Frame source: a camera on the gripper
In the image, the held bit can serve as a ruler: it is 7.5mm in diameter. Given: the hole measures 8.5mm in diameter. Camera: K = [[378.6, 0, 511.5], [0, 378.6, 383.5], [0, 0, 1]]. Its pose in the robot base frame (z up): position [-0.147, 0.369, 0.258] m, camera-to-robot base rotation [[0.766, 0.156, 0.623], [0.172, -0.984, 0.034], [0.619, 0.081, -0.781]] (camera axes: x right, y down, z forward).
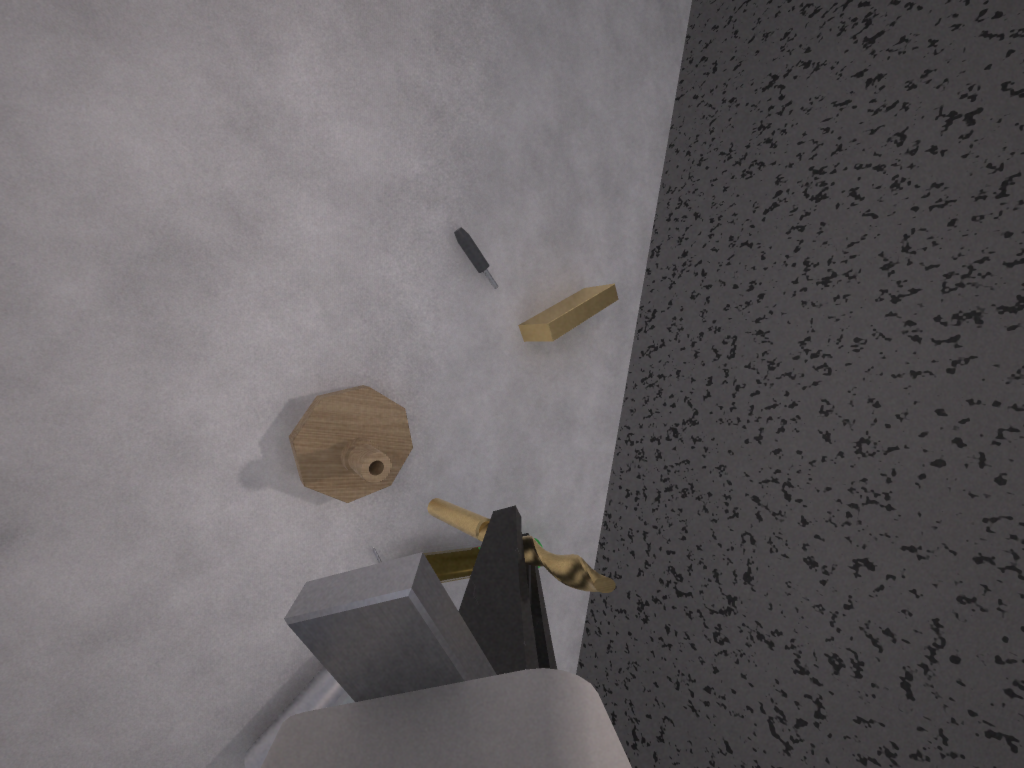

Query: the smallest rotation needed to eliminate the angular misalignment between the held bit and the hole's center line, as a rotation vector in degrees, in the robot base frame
[8, 5, 0]
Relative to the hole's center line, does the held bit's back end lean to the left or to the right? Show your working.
Leading end at (435, 506)
50 mm back along its center line: (499, 536)
If it were straight, that would be at (506, 558)
The difference has a component of 6.1 px to the left
At about 2.71 px/mm, that's 6.1 / 2.71 = 2.3 mm
Its back end leans asin(2.3 / 50) = 3° that way, so its leading end points to the right
Final answer: Left
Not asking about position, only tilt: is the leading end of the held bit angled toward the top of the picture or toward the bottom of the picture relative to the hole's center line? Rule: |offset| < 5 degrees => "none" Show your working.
Leading end at (435, 506)
50 mm back along its center line: (499, 536)
If it were straight, that would be at (506, 558)
The difference has a component of 23.6 px toward the top of the picture
At about 2.97 px/mm, that's 23.6 / 2.97 = 7.9 mm
Its back end leans asin(7.9 / 50) = 9° that way, so its leading end points toward the bottom of the picture
Final answer: Down
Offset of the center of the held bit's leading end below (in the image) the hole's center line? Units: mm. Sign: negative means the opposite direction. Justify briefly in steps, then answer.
Leading end at (435, 506), hole at (376, 468)
Gap along the axis ≈ 68.9 mm
Pushed straight in, it lands at (379, 466)
Its miss has a component of 1.3 px toward the top of the picture
Scale that way ≈ 1.72 px/mm
Offset = 1.3 / 1.72 = 0.8 mm
Final answer: -0.8
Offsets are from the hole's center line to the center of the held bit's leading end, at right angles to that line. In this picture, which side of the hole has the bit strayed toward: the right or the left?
It has strayed toward the right.
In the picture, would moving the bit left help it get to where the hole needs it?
Yes
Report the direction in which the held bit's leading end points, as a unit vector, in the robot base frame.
[0.08, -0.15, -0.99]
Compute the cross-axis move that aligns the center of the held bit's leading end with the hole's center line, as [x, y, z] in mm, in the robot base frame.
[-1.4, -1.1, 0.0]
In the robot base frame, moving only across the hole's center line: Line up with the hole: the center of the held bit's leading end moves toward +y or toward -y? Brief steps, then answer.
Move to the right ≈ -1.6 mm, along [0.98, 0.22, 0.00]
Move toward the bottom of the picture ≈ 0.8 mm, along [0.22, -0.98, 0.00]
y: -1.6 × 0.22 + 0.8 × -0.98 = -1.1 mm
Final answer: -y
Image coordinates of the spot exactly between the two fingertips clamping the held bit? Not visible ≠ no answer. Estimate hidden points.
(514, 527)
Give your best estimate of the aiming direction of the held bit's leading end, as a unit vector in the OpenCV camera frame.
[-0.58, 0.07, 0.81]
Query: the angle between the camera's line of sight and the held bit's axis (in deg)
27
